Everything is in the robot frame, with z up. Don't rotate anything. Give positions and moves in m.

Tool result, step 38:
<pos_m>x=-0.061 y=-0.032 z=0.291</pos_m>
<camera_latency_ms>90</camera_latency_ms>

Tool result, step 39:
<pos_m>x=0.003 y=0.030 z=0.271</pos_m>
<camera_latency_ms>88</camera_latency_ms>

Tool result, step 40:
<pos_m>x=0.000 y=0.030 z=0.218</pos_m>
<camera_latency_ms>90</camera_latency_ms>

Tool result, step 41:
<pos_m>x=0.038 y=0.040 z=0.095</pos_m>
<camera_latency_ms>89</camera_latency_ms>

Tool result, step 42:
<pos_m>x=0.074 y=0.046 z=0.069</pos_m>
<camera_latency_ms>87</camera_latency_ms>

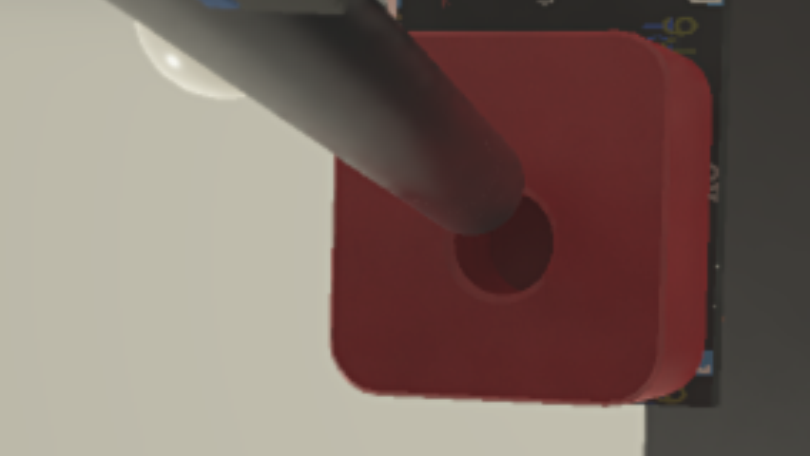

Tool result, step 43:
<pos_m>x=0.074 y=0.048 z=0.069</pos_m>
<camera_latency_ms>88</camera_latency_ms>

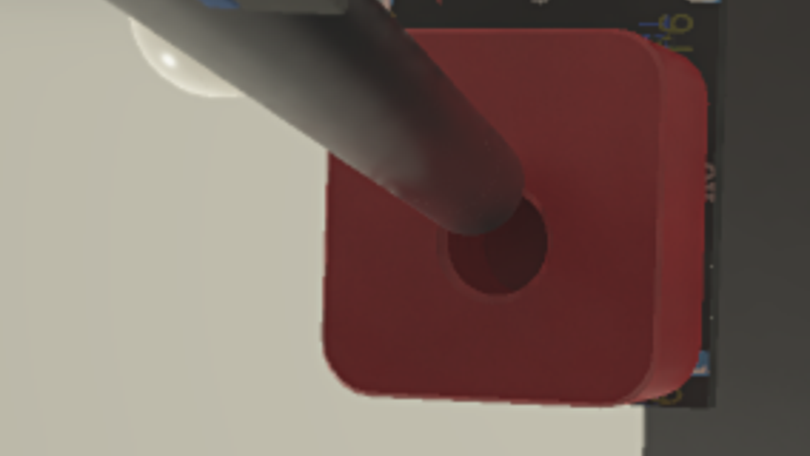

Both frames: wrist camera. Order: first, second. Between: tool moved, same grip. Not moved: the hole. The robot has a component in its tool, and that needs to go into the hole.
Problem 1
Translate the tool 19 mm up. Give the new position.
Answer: x=0.074 y=0.048 z=0.088
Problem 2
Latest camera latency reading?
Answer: 88 ms
